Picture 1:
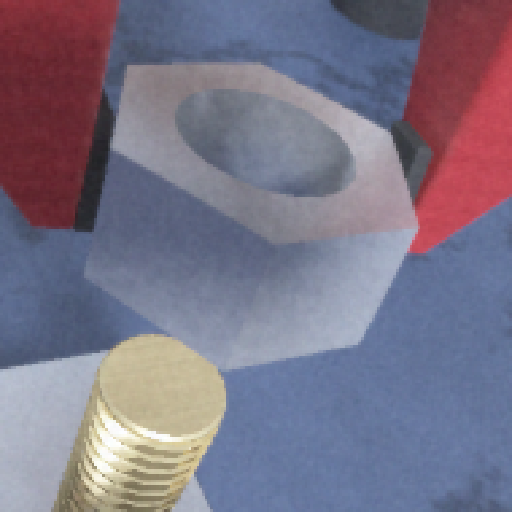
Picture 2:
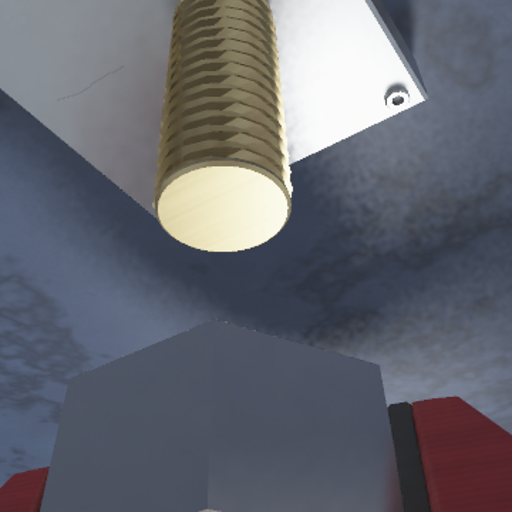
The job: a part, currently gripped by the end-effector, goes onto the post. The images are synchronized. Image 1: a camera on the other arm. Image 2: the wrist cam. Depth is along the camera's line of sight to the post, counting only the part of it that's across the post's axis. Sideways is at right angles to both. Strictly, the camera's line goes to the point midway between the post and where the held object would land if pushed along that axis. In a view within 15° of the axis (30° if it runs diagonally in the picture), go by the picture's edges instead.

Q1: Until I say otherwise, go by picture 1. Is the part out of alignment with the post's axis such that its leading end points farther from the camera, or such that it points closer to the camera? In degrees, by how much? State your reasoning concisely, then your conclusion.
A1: If it were straight, the part would be seen about 50° from end-on
It's seen about 53° from end-on
Its rear end leans 53 - 50 = 3° farther from the camera, so its leading end points closer to the camera
Answer: 3° closer
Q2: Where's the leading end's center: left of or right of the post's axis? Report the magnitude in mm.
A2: 1.3 mm right
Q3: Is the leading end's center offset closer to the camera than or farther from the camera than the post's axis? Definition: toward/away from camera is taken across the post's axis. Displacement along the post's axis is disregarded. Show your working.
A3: Picture 1: leading end at [225, 259], post at [164, 383]
Picture 2: leading end at [230, 413], post at [223, 212]
Let g be the gap along the axis, d the offset away from picture 1's camera, and s the offset to the right in picture 1
s ≈ 1.3 mm
In picture 1 it looks 16.1 mm out along the axis: 0.66 g + 0.75 d - 0.01 s = 16.1
In picture 2 it looks 22.7 mm out along the axis: 0.75 g - 0.65 d + 0.08 s = 22.7
Solving: g = 27.7 mm, d = -2.9 mm
Answer: closer
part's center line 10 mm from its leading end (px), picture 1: [249, 191]
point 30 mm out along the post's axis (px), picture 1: [226, 227]
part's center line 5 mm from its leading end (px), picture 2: [230, 458]
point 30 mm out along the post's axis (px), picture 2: [222, 423]
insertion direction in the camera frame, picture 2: [-0.03, -0.71, 0.70]
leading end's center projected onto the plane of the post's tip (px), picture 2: [229, 225]
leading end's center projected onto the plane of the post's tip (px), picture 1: [167, 400]
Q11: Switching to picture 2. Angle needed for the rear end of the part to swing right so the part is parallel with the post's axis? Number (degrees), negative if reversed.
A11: 1
